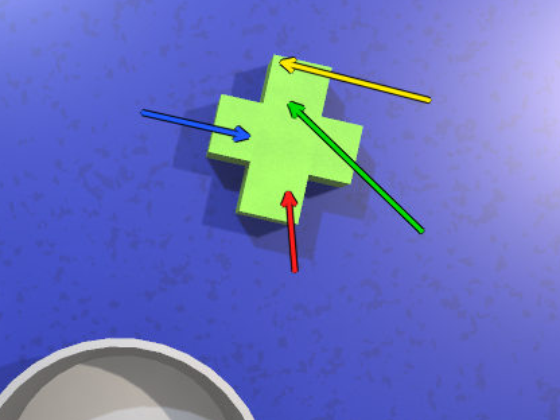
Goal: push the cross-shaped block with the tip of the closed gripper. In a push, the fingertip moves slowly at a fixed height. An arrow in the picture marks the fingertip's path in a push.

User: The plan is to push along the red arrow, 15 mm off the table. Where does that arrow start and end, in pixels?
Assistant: From [294, 270] to [288, 193]

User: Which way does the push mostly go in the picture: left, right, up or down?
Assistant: up

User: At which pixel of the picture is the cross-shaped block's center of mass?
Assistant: [282, 142]

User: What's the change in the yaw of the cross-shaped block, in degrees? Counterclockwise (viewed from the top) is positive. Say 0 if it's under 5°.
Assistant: 0
